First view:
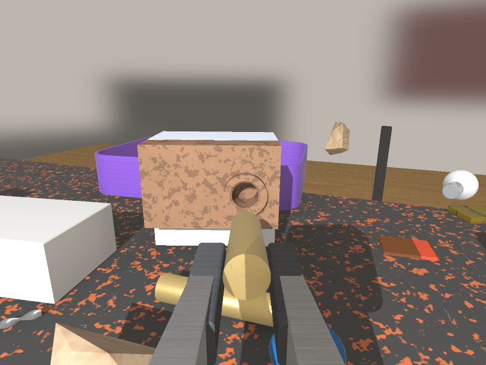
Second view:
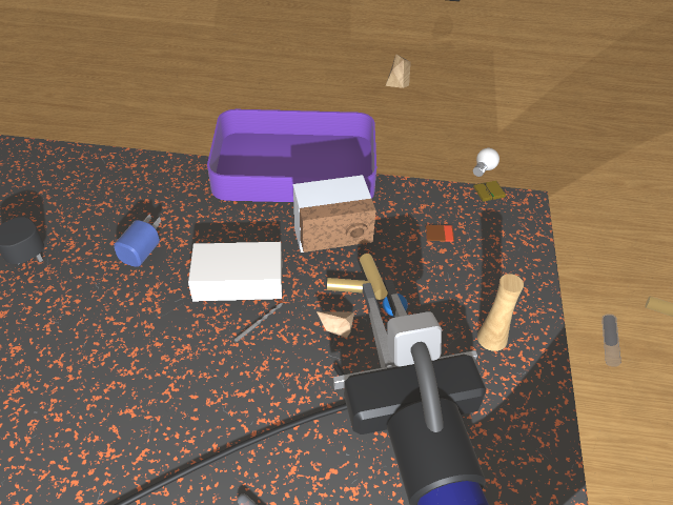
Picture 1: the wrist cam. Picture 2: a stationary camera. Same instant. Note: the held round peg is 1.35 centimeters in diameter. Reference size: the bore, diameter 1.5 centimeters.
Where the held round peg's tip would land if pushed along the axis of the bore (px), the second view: (358, 235)
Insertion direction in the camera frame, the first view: [0.00, -0.29, 0.96]
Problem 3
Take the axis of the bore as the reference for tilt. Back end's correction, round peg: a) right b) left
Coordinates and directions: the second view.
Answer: b
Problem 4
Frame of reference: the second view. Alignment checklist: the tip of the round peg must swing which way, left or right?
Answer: right
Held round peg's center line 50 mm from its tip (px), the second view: (378, 289)
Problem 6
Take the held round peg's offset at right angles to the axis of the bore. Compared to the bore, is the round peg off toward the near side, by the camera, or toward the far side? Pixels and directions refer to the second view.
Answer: Toward the far side, 2.6 mm.
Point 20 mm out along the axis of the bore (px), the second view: (362, 247)
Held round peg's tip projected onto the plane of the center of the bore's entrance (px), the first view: (246, 200)
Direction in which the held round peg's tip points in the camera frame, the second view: [-0.22, -0.60, 0.77]
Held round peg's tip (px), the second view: (365, 258)
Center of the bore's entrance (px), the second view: (357, 233)
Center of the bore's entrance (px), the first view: (245, 196)
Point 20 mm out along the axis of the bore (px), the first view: (245, 209)
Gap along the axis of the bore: 34.5 mm
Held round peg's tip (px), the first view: (246, 225)
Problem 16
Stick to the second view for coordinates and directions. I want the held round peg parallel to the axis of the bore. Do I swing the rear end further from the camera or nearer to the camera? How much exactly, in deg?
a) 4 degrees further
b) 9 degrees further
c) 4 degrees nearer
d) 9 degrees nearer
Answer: b
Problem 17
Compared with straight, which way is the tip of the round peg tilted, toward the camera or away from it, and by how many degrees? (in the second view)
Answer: Away from the camera, 9°
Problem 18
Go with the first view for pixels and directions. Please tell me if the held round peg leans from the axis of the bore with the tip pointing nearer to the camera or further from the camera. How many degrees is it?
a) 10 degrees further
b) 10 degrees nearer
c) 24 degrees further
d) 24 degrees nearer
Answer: a
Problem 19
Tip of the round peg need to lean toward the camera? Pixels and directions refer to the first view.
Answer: Yes
